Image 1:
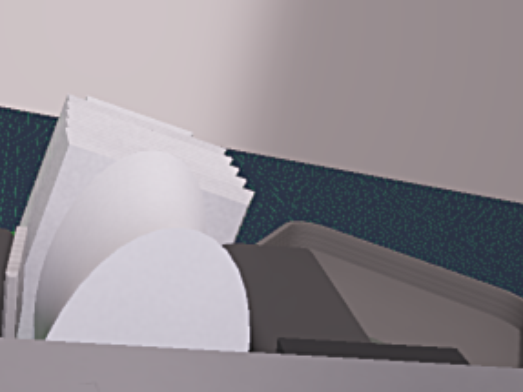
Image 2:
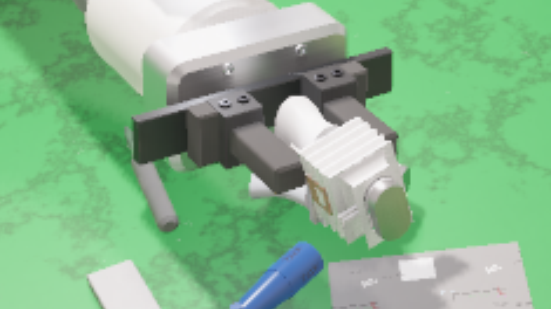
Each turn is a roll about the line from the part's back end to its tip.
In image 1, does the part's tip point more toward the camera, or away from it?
Away
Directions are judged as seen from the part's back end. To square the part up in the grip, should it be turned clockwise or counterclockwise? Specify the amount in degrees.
16 deg counterclockwise
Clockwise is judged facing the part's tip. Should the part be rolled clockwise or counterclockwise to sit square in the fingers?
Clockwise
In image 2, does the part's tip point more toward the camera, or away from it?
Toward
